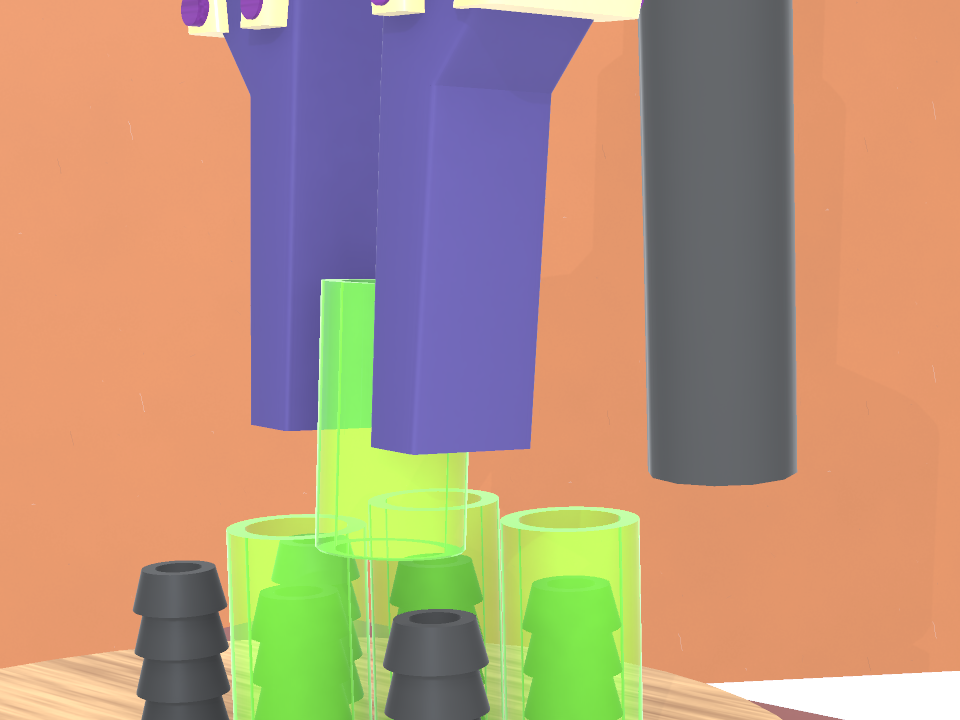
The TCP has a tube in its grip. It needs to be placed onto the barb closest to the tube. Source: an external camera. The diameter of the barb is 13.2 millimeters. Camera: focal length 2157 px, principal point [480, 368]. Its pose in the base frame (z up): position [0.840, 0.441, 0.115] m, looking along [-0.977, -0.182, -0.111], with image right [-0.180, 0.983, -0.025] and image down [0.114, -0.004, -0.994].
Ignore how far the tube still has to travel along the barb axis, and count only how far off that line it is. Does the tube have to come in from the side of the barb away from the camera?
No
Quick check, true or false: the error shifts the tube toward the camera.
True
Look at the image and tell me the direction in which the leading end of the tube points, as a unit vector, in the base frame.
[0.05, -0.05, -1.00]
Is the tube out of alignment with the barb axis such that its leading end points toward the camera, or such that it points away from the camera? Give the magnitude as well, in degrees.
2 degrees toward
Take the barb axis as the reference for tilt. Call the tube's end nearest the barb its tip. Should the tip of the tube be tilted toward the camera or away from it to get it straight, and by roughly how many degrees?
Away from the camera, 2°
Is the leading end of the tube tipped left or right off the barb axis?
left
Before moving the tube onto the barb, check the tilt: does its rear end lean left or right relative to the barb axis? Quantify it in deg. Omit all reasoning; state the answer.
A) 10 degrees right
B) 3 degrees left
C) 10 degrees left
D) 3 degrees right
D
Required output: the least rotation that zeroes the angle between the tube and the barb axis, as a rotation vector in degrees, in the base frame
[3, 3, 0]
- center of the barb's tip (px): [434, 618]
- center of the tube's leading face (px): [390, 549]
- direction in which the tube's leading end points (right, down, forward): [-0.03, 1.00, 0.07]
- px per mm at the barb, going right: 8.1
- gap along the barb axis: 9.6 mm
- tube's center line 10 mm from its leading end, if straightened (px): [388, 468]
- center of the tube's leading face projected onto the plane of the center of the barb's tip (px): [392, 625]
